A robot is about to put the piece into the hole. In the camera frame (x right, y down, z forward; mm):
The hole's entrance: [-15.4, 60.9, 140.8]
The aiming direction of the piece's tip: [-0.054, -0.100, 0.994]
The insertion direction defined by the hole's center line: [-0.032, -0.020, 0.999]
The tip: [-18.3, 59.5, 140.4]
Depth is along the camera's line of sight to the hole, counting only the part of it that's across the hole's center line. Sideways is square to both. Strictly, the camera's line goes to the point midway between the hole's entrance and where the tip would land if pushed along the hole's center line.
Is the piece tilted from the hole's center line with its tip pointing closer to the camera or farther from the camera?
closer

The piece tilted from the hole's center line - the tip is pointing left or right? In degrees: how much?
2° left

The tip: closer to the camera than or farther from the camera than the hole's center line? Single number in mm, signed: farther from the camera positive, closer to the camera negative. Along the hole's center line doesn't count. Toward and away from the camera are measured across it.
-0.9

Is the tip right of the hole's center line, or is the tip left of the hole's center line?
left
